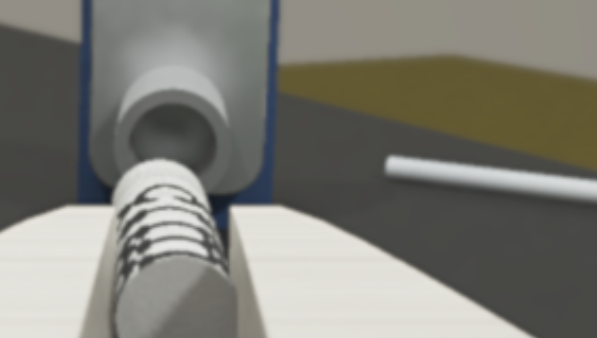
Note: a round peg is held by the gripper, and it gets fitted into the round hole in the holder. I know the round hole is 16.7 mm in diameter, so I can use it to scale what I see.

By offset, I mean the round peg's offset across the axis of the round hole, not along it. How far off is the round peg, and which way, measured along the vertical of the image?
3.8 mm toward the top

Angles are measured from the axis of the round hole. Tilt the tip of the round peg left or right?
Right

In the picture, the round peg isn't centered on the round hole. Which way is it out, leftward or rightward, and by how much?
Leftward, 1.9 mm
